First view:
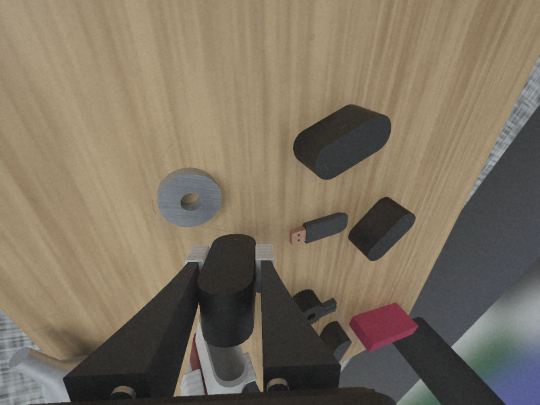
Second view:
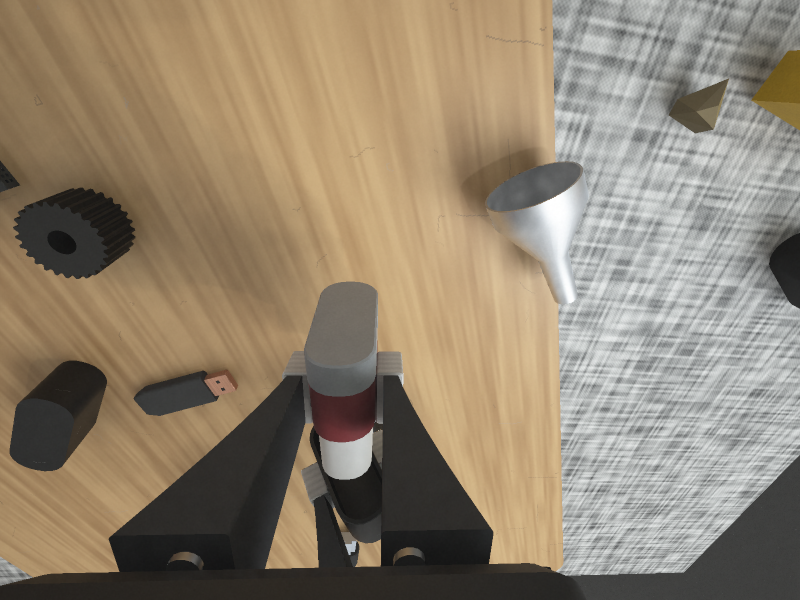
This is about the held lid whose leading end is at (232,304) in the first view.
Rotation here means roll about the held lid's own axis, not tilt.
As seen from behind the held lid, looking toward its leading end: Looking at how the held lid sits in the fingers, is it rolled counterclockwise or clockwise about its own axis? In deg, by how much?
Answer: clockwise, 2 deg

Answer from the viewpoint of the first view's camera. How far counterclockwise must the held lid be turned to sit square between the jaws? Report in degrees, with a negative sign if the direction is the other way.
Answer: 2

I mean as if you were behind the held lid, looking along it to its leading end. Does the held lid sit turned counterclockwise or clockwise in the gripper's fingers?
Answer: clockwise

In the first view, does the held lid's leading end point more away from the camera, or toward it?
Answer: away

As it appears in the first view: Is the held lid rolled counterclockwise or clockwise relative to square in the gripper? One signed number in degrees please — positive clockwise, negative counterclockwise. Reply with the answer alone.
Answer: 2
